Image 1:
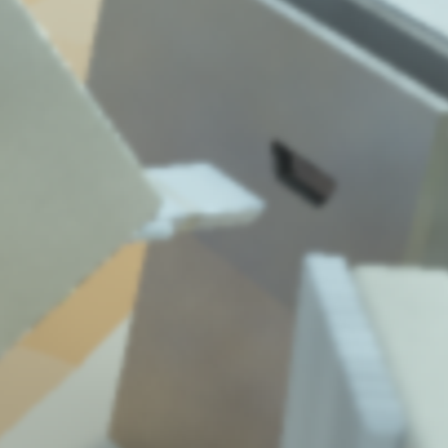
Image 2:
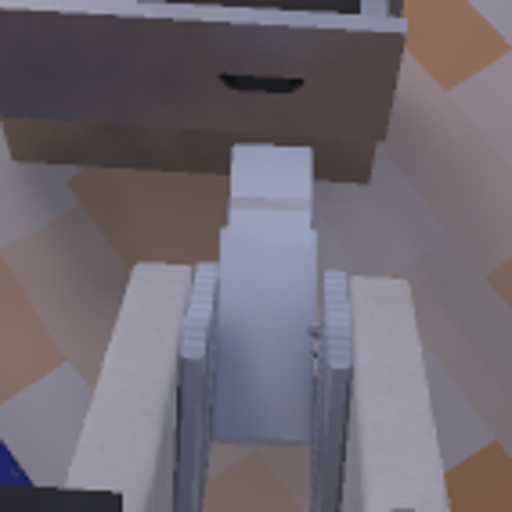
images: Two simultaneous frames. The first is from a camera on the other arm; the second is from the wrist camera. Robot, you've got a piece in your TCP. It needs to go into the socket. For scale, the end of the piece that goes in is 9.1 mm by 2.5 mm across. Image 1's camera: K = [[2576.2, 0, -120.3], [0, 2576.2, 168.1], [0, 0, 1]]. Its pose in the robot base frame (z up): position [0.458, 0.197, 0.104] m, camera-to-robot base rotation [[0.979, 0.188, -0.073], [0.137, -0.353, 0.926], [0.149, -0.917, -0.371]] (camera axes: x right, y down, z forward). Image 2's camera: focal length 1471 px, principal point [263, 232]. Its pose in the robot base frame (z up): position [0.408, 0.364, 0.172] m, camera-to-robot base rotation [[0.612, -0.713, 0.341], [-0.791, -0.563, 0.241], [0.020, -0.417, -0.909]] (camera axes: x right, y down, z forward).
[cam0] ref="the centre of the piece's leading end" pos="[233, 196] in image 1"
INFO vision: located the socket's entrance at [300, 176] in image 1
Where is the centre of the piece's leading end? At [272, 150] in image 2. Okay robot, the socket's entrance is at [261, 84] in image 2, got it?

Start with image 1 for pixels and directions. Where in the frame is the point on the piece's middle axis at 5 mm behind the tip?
[186, 201]
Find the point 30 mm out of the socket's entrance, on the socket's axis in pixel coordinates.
[10, 192]
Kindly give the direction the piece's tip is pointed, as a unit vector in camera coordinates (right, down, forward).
[0.88, -0.08, 0.47]
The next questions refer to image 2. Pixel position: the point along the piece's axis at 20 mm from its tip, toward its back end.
[266, 314]
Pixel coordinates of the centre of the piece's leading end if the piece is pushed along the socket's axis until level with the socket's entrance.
[276, 88]
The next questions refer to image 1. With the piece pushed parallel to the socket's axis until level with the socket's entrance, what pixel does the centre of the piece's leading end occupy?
[310, 191]
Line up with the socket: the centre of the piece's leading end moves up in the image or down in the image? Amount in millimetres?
1.4 mm up
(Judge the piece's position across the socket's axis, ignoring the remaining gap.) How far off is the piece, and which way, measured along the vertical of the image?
1.4 mm toward the bottom
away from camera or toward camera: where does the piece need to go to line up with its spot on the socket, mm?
away from camera, 1.3 mm
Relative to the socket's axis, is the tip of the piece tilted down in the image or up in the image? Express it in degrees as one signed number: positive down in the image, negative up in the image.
-2
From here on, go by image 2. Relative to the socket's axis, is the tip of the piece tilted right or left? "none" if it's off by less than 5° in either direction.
none
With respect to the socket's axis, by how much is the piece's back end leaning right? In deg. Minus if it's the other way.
2
